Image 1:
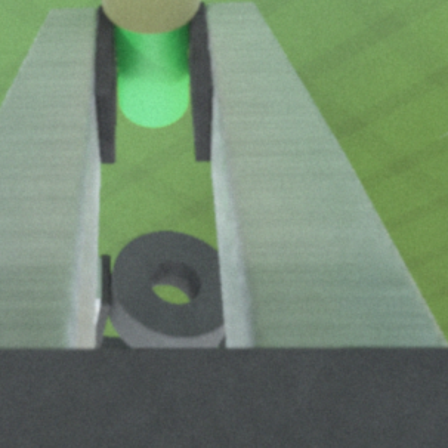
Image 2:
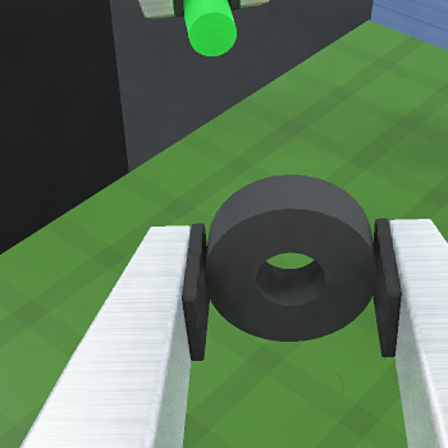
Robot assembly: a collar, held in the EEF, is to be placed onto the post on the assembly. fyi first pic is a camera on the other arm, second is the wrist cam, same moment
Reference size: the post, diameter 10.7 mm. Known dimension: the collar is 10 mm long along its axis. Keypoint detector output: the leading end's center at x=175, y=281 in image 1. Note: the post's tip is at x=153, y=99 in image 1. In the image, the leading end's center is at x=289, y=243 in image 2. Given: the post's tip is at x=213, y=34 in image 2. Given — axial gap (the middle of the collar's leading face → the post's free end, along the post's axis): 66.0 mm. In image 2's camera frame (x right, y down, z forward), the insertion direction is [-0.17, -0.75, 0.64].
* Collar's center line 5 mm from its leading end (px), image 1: x=171, y=294
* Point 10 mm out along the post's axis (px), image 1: x=154, y=136
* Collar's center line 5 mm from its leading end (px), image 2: x=290, y=262
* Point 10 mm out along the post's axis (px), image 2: x=219, y=59
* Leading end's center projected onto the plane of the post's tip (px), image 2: x=229, y=38
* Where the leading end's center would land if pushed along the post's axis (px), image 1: x=176, y=91
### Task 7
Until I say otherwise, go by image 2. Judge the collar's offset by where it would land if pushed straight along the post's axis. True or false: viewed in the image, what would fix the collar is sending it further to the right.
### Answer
False
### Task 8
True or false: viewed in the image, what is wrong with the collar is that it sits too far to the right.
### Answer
True
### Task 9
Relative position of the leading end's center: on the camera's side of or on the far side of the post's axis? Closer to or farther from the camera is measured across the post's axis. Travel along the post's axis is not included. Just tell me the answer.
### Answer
Far side
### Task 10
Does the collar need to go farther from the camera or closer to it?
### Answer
Closer to the camera, by 2.0 mm.
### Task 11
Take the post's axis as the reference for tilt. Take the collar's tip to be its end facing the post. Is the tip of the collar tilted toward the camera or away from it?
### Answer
away
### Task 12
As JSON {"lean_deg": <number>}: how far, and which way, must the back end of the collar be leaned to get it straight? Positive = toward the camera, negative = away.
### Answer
{"lean_deg": -10}
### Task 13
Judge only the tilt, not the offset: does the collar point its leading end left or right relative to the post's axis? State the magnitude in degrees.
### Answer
Right, 9°
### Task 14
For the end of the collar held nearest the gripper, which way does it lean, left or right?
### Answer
left
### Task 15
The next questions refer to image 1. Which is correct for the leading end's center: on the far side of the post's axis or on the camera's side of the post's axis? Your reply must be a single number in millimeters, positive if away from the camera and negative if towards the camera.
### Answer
1.5
